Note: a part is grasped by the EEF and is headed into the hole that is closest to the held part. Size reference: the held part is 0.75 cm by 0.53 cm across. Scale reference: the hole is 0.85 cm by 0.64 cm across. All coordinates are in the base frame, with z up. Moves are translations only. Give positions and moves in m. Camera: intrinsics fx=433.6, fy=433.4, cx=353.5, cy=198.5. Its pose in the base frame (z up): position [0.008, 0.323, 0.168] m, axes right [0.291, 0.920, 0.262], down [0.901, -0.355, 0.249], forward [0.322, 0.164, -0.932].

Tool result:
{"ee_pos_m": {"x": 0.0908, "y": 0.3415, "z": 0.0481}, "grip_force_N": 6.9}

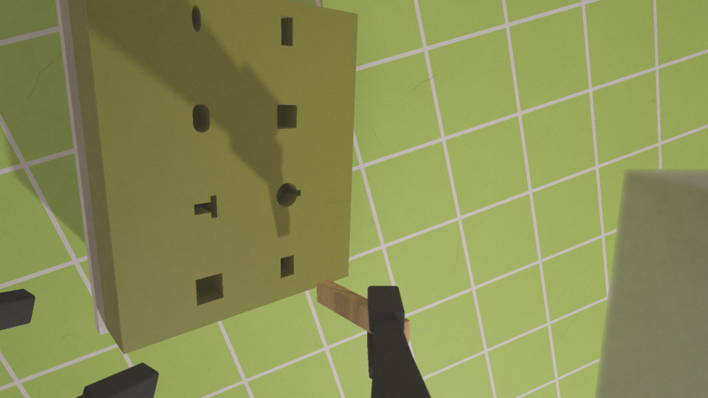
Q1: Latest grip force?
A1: 6.9 N
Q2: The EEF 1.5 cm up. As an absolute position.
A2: {"x": 0.0908, "y": 0.3415, "z": 0.0631}
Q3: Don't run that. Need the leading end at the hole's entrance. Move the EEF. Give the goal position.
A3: {"x": 0.0843, "y": 0.3321, "z": 0.0304}
